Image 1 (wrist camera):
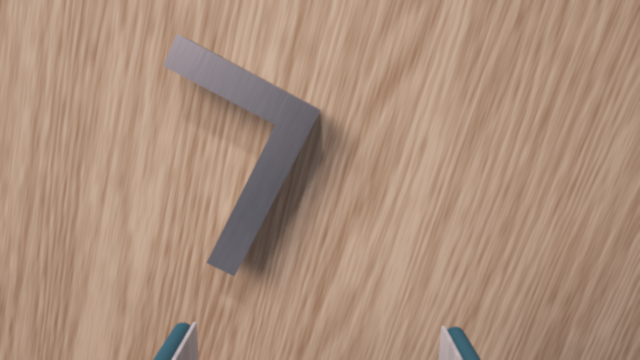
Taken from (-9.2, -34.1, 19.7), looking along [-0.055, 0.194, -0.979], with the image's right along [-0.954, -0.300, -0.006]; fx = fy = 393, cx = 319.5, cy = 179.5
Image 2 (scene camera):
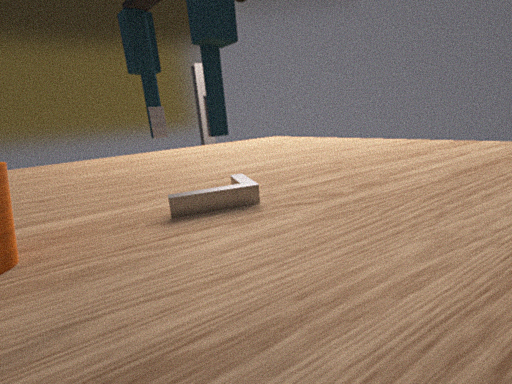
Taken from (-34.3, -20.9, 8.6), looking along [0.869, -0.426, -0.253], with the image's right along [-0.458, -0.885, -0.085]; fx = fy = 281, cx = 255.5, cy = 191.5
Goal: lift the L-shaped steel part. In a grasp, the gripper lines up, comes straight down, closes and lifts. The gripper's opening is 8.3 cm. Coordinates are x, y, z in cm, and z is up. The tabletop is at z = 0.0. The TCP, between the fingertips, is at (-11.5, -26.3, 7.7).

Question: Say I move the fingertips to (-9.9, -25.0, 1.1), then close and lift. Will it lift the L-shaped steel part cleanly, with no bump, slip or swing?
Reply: No

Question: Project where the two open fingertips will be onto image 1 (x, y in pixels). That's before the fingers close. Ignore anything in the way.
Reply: (202, 275) and (364, 277)

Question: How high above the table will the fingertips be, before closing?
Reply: 1.1 cm

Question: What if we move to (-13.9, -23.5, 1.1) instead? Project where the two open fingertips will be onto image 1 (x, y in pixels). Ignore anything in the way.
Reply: (269, 322) and (427, 325)

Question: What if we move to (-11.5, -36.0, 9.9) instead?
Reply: (265, 47) and (615, 51)

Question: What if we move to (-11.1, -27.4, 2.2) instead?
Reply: (231, 247) and (407, 249)

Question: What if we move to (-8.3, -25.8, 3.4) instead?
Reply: (155, 270) and (340, 273)

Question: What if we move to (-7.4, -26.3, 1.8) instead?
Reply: (153, 243) and (324, 246)

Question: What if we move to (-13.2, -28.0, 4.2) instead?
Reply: (271, 266) and (468, 269)

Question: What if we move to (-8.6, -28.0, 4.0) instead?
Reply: (167, 233) and (364, 236)
